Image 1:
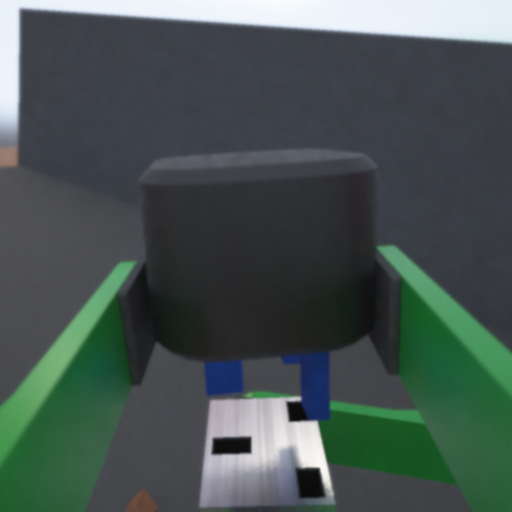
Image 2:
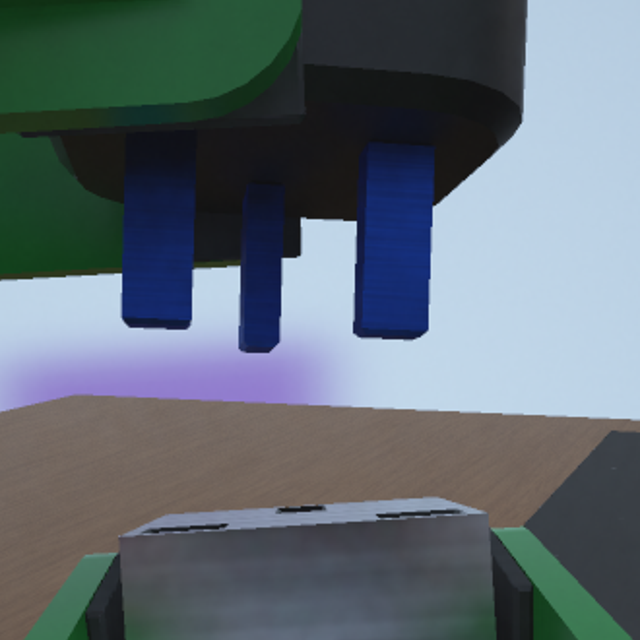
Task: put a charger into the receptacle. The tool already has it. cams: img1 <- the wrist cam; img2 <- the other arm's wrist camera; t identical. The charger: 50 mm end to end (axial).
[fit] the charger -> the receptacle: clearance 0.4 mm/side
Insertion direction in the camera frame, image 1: [0.08, 0.95, 0.31]
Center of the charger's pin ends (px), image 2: (264, 342)
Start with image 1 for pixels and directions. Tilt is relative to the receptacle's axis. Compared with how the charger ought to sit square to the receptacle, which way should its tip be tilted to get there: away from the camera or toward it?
Away from the camera
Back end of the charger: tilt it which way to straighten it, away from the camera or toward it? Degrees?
Toward the camera, 6°
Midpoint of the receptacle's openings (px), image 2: (301, 513)
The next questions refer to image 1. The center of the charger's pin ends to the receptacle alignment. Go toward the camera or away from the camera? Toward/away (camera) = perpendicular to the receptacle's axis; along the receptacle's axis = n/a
Away
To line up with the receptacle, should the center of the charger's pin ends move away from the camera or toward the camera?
Away
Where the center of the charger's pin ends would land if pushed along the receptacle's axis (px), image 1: (262, 453)
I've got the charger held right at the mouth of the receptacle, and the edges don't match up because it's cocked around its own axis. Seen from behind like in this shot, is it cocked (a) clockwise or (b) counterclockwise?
b
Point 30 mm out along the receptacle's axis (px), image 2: (282, 228)
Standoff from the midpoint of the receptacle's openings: 0.018 m
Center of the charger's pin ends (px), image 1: (258, 387)
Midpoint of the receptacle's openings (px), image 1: (263, 444)
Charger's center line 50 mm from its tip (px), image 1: (247, 157)
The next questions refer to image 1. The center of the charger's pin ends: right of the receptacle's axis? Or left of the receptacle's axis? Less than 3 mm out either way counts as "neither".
neither
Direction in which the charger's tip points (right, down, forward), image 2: [-0.03, 1.00, 0.03]
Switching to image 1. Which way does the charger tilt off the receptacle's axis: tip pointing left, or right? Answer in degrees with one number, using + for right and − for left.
-1
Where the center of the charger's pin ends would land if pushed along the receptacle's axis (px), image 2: (276, 515)
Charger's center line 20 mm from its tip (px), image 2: (270, 150)
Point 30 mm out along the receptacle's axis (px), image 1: (255, 333)
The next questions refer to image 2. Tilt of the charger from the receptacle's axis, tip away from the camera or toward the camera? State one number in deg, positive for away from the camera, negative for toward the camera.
1
